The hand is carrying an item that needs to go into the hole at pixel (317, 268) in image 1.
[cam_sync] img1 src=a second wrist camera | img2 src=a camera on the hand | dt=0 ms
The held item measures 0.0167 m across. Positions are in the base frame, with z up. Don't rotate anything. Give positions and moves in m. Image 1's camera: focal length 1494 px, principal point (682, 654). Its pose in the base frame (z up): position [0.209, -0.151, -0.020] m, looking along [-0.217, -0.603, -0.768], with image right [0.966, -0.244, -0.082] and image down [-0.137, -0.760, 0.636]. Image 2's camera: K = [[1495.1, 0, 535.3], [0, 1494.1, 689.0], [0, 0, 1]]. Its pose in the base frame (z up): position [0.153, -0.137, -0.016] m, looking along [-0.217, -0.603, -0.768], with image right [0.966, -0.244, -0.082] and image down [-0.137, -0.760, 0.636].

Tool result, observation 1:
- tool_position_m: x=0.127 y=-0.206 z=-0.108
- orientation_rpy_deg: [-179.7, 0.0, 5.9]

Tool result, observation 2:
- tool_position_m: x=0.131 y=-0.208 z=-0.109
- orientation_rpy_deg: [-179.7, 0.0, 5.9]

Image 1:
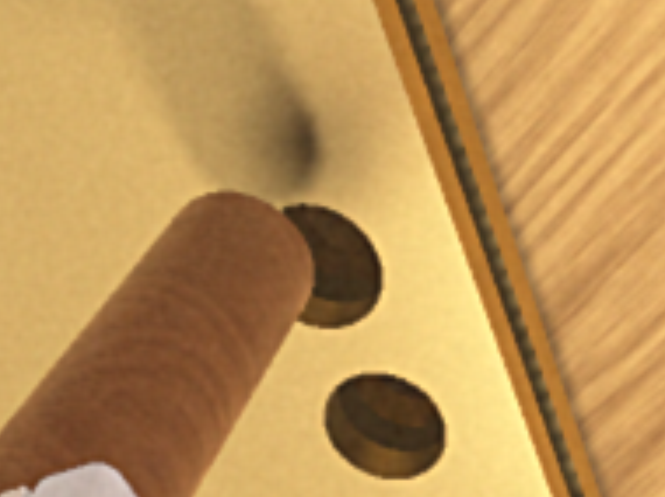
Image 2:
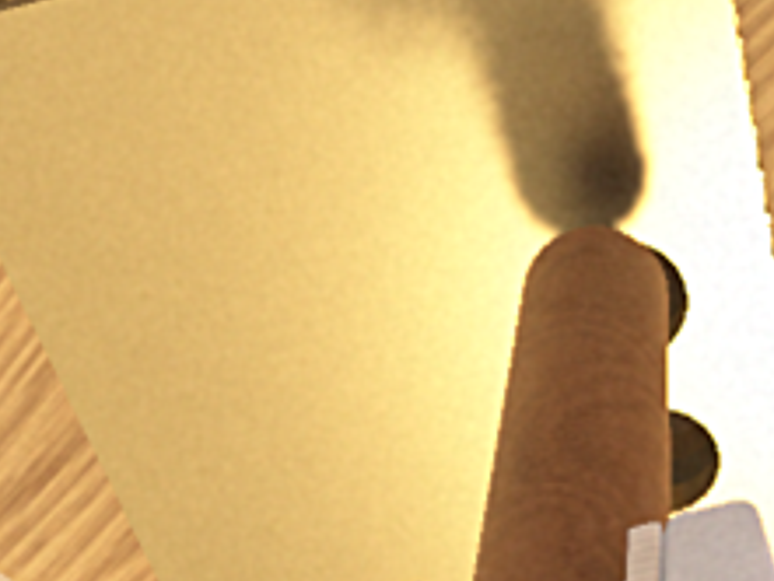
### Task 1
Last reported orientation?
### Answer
[-179.7, 0.0, 5.9]
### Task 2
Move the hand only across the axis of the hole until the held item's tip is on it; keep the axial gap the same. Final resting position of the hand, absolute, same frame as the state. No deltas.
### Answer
x=0.132 y=-0.217 z=-0.109
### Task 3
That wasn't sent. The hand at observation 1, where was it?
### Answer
x=0.127 y=-0.206 z=-0.108
